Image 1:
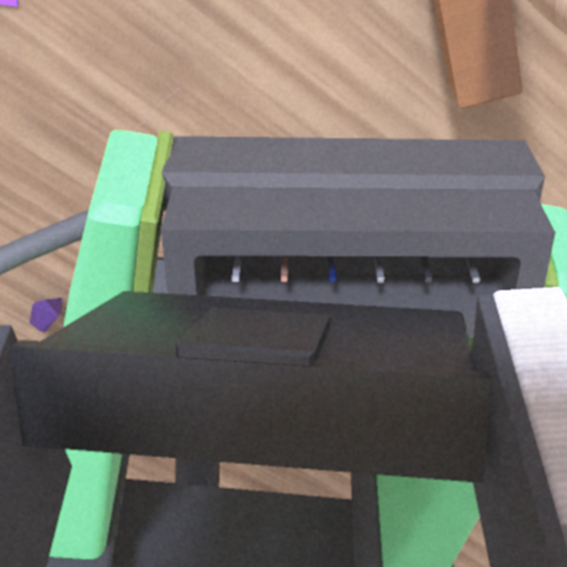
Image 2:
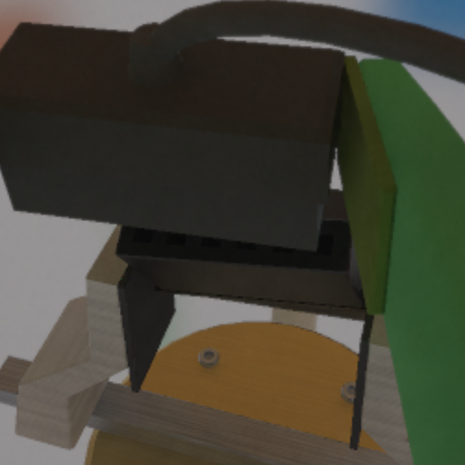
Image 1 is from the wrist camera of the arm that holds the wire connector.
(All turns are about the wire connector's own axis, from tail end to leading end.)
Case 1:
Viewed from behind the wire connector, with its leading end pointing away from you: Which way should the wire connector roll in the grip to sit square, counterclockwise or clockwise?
counterclockwise
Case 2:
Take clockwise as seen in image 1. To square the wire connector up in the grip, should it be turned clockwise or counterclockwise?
counterclockwise
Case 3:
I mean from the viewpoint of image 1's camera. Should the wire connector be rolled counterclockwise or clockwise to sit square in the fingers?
counterclockwise
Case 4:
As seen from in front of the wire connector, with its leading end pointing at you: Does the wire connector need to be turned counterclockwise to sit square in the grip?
no
